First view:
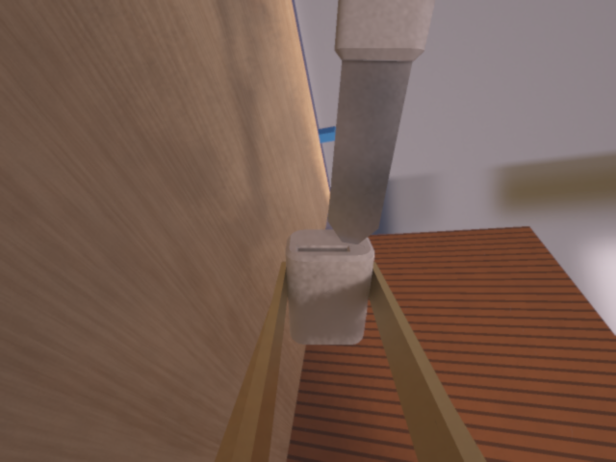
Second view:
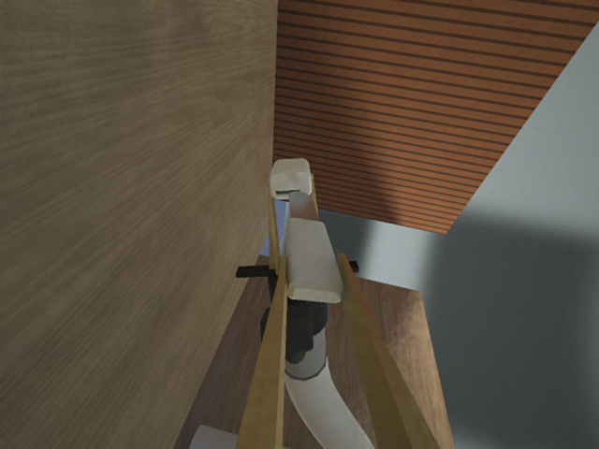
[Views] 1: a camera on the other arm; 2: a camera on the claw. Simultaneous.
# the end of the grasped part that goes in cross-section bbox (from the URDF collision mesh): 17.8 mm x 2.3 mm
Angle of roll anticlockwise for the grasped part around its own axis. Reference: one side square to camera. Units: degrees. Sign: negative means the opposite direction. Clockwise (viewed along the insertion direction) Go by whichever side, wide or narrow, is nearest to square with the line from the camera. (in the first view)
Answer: -2

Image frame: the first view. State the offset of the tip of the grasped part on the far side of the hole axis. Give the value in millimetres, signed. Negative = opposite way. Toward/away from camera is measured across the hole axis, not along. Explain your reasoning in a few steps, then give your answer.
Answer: The first view: tip at (349, 242), hole at (322, 248)
The second view: tip at (299, 192), hole at (287, 192)
Let g be the gap along the axis, d the offset away from the first view's camera, and s the offset to the right in the first view
s ≈ 9.9 mm
In the first view it looks 2.5 mm out along the axis: 0.86 g + 0.51 d - 0.03 s = 2.5
In the second view it looks -1.4 mm out along the axis: 0.33 g - 0.94 d - 0.07 s = -1.4
Solving: g = 2.3 mm, d = 1.6 mm
Answer: 1.6

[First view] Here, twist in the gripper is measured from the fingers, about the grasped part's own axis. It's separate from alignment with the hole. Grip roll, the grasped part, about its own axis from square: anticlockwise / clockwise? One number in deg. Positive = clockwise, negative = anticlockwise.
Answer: 11

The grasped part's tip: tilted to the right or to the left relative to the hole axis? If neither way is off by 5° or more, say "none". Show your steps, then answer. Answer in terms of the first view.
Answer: Tip at (349, 242)
50 mm back along its center line: (372, 85)
If it were straight, that would be at (362, 85)
The difference has a component of 9.7 px to the right
At about 3.71 px/mm, that's 9.7 / 3.71 = 2.6 mm
Its back end leans asin(2.6 / 50) = 3° that way, so its tip points to the left
Answer: none

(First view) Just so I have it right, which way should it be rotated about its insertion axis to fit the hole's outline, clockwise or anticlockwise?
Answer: Anticlockwise

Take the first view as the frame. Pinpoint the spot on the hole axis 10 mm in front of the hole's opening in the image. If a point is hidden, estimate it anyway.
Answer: (323, 224)

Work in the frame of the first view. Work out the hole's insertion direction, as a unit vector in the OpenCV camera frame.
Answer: [0.01, 0.89, 0.45]

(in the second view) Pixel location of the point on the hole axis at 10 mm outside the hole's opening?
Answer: (286, 196)

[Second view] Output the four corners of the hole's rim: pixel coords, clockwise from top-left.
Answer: (275, 191), (298, 189), (299, 193), (276, 194)

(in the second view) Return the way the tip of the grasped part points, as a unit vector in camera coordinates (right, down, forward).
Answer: [-0.06, -0.47, 0.88]

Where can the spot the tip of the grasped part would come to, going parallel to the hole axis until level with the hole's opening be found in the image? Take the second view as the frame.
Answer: (299, 191)

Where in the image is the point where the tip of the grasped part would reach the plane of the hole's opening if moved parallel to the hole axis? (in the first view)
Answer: (349, 247)
